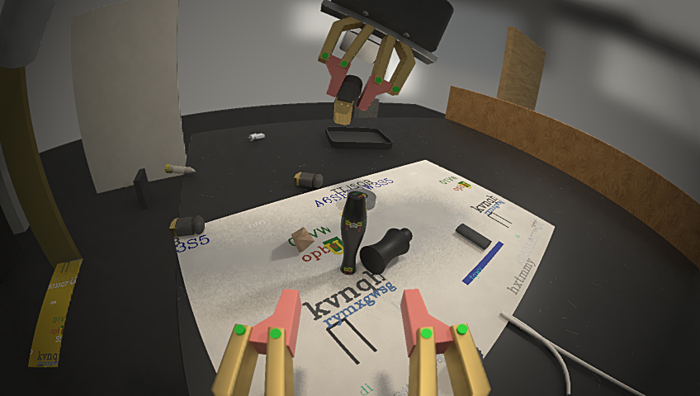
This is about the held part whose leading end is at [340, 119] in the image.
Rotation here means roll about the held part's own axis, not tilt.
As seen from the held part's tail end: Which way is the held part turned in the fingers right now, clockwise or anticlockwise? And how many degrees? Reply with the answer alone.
17° clockwise
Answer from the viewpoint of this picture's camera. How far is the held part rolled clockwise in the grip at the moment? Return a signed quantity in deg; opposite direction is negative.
-17
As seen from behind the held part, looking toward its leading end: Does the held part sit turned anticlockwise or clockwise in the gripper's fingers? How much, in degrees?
17° clockwise
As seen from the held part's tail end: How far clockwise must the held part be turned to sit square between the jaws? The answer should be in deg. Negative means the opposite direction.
-17
